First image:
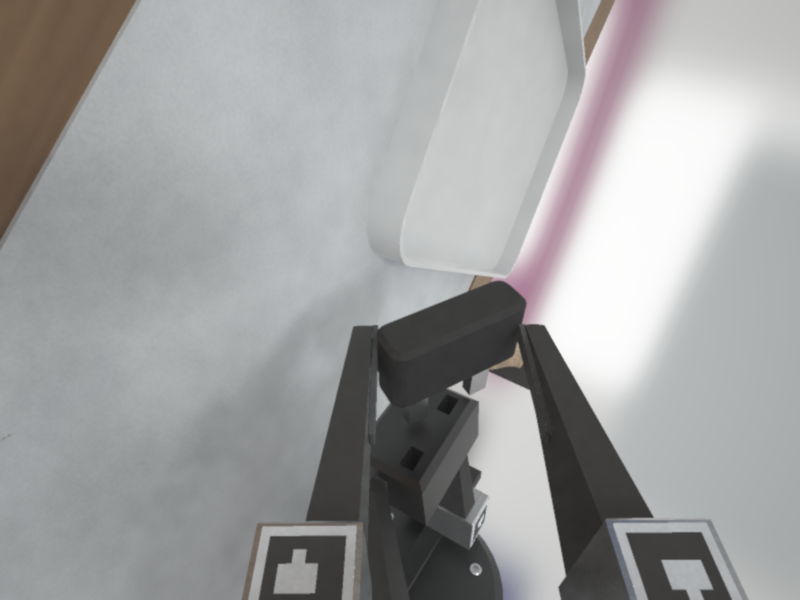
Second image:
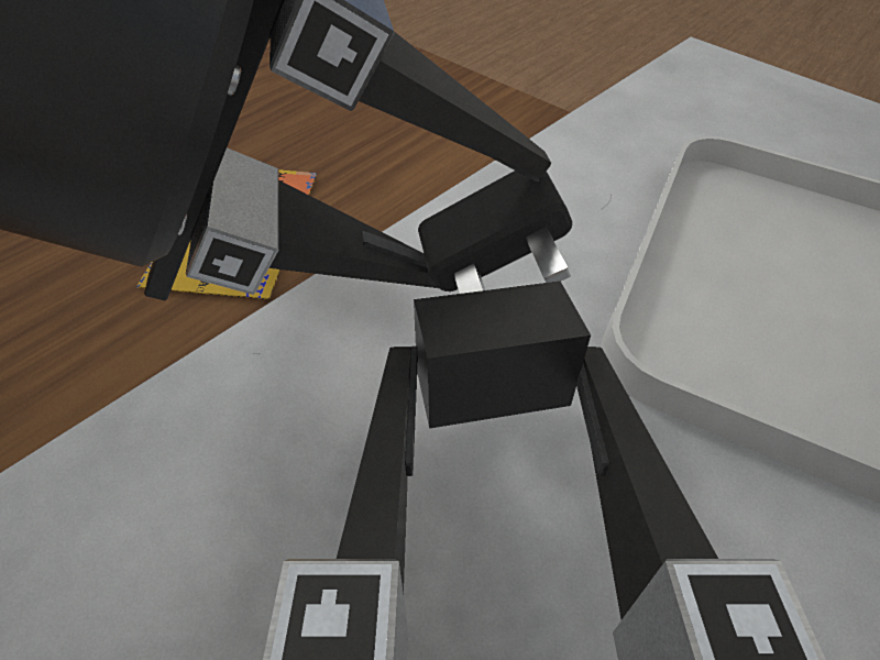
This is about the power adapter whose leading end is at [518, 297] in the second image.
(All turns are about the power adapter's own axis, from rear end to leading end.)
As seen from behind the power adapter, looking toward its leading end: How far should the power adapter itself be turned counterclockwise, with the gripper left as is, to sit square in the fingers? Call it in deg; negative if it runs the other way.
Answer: -29
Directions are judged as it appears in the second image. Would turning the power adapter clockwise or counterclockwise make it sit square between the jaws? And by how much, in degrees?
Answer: counterclockwise, 29°
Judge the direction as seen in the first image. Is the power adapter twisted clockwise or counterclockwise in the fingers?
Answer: counterclockwise
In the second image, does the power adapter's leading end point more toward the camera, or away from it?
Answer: toward
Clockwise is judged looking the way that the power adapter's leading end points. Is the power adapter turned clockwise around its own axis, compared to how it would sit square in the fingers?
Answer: no
